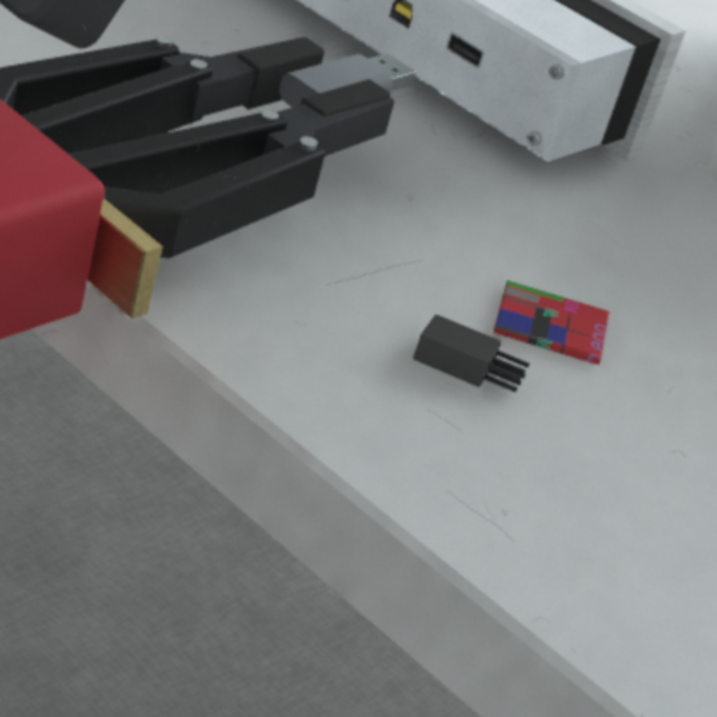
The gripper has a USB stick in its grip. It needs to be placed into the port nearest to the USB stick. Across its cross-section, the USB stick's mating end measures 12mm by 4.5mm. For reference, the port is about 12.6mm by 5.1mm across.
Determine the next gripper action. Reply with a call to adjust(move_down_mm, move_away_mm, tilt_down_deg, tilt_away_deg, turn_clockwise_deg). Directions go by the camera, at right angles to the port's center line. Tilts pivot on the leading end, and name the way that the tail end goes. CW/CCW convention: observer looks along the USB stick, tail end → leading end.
adjust(-0.1, -0.1, 0, 0, 0)
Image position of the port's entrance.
[464, 50]
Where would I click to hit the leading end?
[400, 68]
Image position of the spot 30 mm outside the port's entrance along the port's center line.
[395, 69]
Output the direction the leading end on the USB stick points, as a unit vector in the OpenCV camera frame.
[0.82, -0.24, 0.52]
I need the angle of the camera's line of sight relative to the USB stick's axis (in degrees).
44.4
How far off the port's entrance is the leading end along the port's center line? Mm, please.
28.0 mm
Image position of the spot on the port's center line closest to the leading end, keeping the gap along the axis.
[400, 68]
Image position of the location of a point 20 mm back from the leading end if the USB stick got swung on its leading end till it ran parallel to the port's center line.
[352, 82]
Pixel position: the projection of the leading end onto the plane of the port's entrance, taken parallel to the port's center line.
[464, 50]
